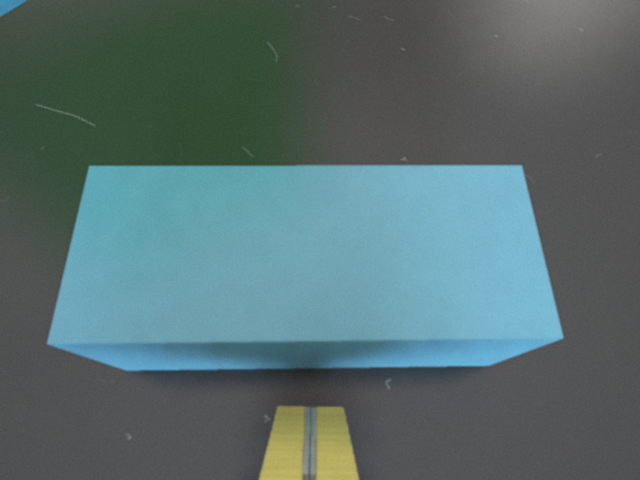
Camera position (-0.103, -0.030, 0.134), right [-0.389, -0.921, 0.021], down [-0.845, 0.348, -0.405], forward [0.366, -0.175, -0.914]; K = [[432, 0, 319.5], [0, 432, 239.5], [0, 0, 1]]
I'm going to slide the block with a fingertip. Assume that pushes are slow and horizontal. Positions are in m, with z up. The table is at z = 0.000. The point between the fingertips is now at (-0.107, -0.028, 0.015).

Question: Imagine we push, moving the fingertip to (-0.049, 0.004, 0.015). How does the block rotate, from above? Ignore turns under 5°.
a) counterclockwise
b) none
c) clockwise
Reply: c

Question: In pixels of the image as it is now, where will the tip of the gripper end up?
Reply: (128, 291)

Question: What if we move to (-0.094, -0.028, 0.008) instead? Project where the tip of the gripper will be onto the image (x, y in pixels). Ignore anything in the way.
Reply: (291, 399)
